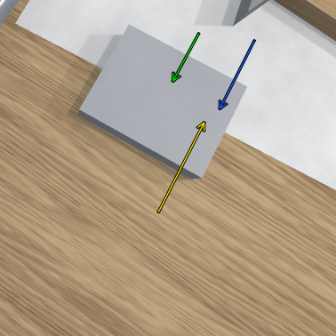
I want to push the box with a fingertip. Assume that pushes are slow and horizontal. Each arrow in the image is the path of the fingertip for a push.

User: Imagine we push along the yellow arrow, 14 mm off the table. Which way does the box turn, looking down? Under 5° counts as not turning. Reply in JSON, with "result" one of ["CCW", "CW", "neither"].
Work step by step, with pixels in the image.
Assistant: The push goes from (158, 212) to (204, 122).
In the image, it goes mostly up.
The center of mass is at (160, 101).
The push's line passes right of the center of mass.
Pushing up, right of the center of mass, turns it counterclockwise.
Answer: {"result": "CCW"}
